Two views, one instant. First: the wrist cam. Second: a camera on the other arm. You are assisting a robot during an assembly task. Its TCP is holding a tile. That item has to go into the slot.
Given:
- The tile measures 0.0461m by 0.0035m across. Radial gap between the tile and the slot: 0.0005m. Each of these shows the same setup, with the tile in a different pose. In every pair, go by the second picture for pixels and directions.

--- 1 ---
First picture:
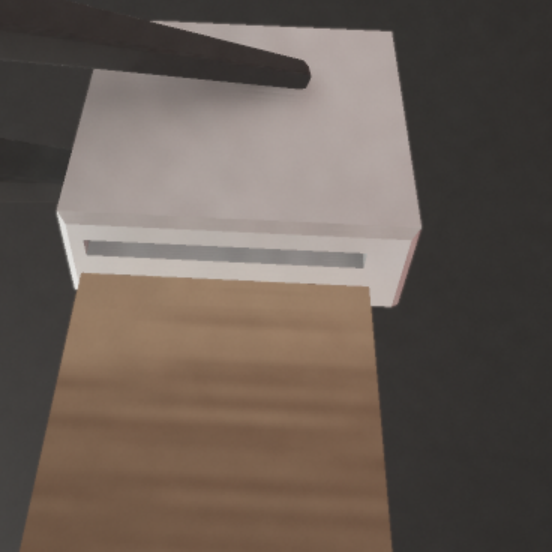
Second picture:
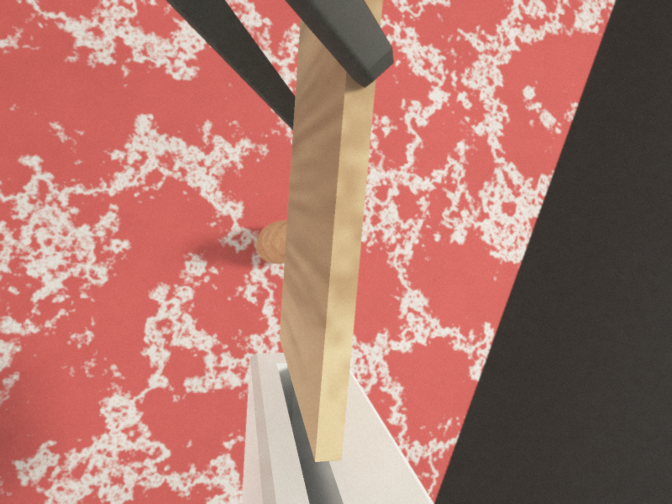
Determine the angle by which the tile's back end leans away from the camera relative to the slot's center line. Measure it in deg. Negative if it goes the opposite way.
0.0
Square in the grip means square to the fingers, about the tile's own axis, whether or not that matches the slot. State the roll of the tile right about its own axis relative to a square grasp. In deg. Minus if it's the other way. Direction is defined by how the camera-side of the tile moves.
0.0
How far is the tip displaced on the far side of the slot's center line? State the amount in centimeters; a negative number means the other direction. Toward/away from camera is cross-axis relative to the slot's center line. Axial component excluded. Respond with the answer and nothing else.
0.03
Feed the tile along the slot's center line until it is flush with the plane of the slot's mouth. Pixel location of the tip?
[299, 414]

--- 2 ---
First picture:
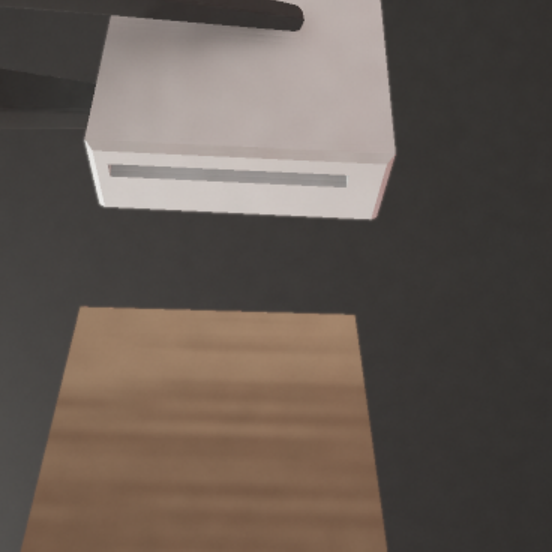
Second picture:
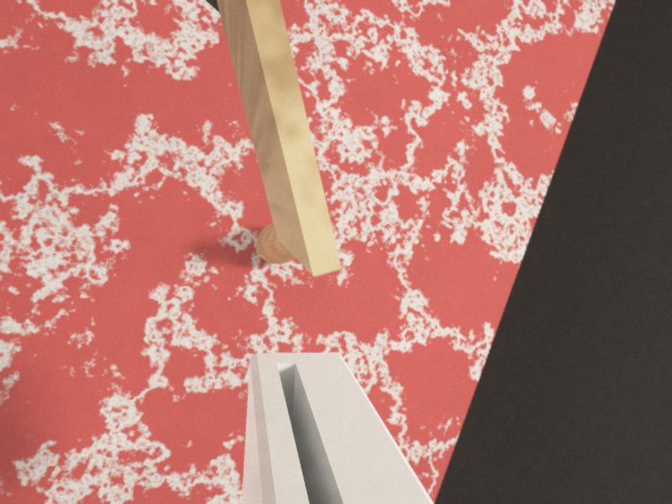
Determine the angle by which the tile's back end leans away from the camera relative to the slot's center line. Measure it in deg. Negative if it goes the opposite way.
-1.7
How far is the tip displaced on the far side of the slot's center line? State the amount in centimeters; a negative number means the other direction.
-0.05
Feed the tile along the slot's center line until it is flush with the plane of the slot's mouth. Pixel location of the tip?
[288, 415]
